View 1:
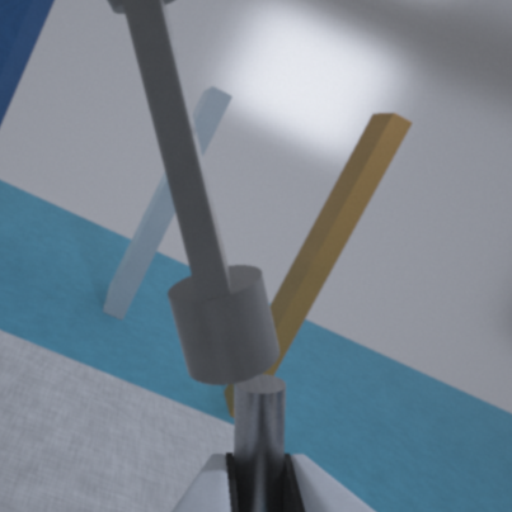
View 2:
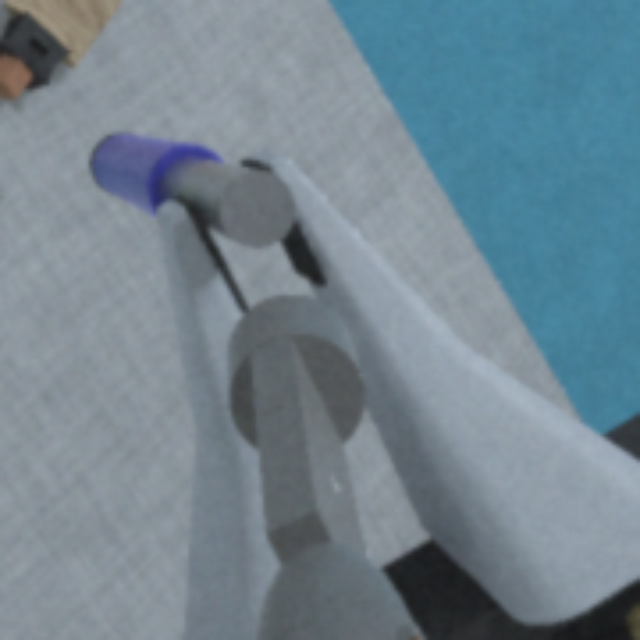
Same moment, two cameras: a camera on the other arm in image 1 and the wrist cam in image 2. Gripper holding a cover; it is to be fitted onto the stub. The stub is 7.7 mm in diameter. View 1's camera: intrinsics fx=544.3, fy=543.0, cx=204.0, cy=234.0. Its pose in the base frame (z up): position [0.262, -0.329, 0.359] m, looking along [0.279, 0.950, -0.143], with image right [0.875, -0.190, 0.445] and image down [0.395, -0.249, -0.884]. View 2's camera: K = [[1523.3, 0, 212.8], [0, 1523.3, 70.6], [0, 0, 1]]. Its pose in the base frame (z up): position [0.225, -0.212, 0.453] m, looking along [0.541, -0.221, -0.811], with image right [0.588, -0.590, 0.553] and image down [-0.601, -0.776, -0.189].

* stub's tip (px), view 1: [260, 383]
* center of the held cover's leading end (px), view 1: [233, 361]
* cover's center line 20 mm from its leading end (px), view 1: [196, 210]
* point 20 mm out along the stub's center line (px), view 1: [262, 252]
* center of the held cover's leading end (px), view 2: [290, 353]
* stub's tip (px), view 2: [257, 209]
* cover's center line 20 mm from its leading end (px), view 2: [304, 443]
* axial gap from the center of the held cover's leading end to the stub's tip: 7.8 mm
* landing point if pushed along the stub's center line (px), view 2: [273, 340]
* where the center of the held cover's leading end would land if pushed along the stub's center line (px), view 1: [233, 420]

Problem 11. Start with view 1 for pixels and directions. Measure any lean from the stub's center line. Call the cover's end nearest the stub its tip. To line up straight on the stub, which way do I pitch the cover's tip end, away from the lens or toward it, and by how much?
Toward the lens, 7°

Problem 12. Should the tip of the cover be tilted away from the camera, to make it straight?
No

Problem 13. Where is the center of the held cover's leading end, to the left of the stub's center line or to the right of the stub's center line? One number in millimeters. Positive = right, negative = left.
-3.7

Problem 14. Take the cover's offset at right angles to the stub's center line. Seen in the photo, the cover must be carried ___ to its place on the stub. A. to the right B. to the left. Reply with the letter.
A

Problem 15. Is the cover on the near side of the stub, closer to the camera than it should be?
Yes

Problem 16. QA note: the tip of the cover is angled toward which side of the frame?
Right

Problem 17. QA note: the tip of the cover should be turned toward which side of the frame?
Left

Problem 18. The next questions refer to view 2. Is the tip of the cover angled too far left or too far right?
Too far right

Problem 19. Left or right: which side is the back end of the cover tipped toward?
Left
